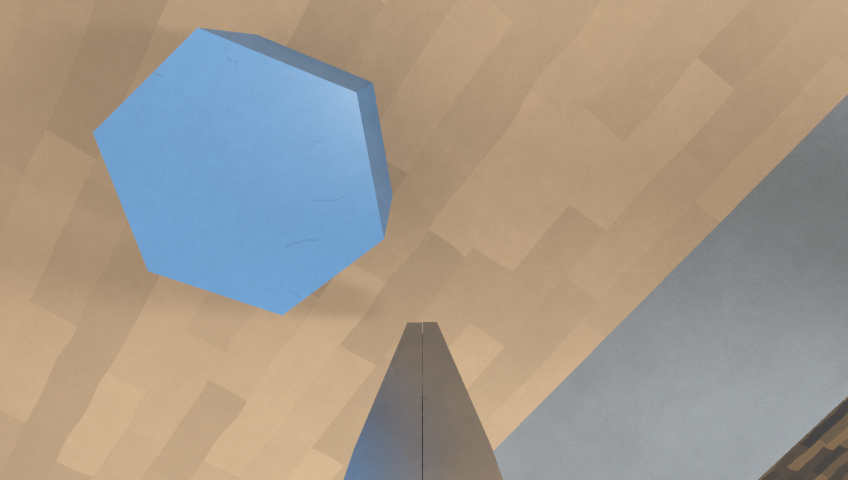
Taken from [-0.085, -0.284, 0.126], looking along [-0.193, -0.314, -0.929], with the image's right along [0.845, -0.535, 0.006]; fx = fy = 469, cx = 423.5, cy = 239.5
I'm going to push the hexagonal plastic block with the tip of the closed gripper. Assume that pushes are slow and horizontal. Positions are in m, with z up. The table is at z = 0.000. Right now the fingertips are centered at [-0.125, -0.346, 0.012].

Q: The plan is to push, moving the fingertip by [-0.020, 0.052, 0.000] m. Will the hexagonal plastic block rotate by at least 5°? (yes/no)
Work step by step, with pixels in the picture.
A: The push goes from [422, 334] to [249, 224].
In the picture, it goes mostly left.
The center of mass is at [269, 169]. Projected to the push's height, it's at [274, 165].
The push's line passes below the center of mass.
Pushing left, below the center of mass, turns it clockwise.
Answer: yes

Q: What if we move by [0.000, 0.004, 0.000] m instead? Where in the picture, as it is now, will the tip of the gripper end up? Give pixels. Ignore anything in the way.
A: [415, 324]

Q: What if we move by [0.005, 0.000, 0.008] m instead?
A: [440, 341]
